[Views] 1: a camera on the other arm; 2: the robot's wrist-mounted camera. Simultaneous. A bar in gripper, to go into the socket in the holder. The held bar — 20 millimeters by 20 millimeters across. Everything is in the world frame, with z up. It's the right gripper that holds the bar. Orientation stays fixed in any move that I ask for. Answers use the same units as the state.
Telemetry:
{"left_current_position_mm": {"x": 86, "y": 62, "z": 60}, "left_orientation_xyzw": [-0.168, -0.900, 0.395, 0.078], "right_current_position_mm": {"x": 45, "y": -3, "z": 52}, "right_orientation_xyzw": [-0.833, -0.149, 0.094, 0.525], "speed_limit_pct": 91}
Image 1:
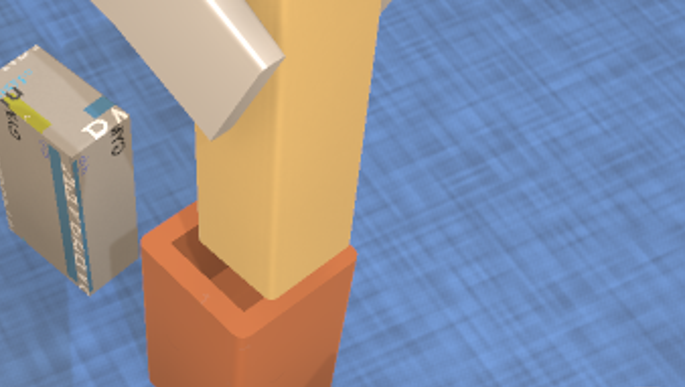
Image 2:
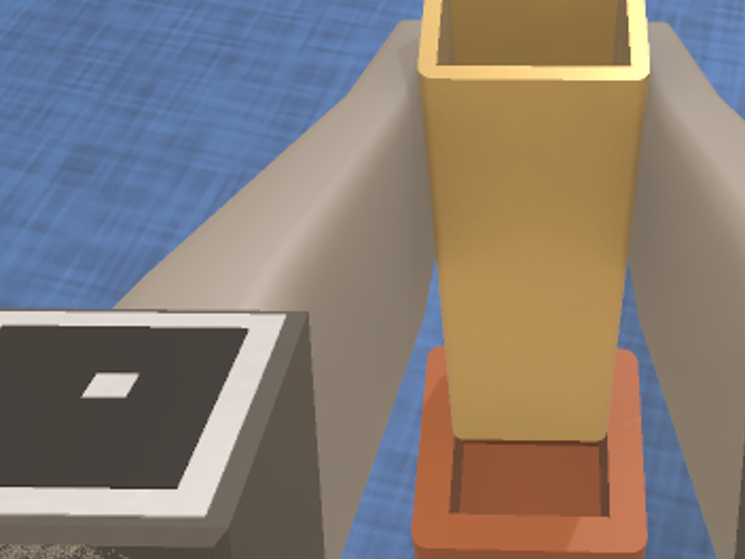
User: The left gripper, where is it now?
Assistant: {"x": 86, "y": 62, "z": 60}

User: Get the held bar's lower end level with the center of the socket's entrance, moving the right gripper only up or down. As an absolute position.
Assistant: {"x": 45, "y": -3, "z": 44}

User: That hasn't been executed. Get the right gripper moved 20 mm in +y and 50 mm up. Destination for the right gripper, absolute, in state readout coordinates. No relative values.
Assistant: {"x": 45, "y": 17, "z": 102}
